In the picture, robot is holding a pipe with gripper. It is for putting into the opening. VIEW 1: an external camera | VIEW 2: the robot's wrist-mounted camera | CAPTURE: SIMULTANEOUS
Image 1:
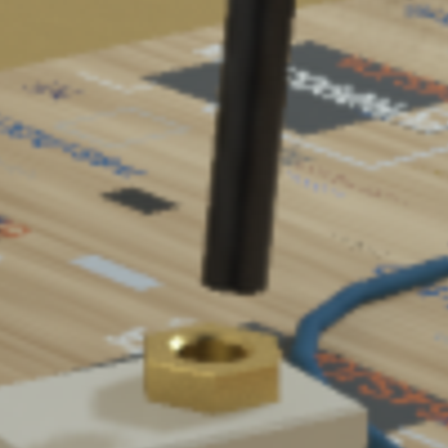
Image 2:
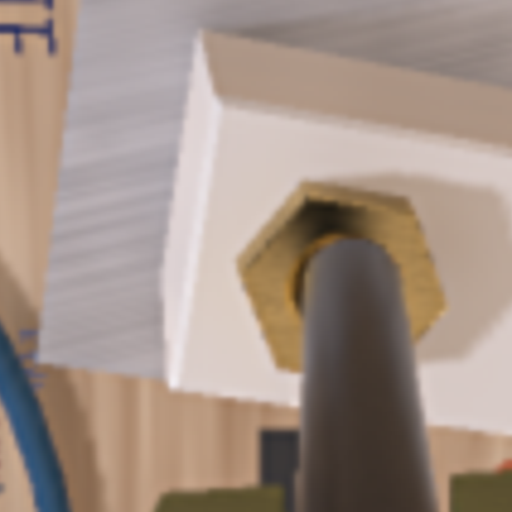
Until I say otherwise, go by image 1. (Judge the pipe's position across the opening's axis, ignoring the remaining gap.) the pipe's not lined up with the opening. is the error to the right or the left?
to the right
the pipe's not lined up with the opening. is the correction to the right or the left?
to the left
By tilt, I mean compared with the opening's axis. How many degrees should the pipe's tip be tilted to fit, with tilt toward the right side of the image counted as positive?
4°
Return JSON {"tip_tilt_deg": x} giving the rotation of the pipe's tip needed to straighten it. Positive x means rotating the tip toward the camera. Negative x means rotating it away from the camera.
{"tip_tilt_deg": -4}
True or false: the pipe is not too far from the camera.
True
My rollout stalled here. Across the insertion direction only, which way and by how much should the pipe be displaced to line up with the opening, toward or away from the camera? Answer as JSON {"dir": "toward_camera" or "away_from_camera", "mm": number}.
{"dir": "away_from_camera", "mm": 3}
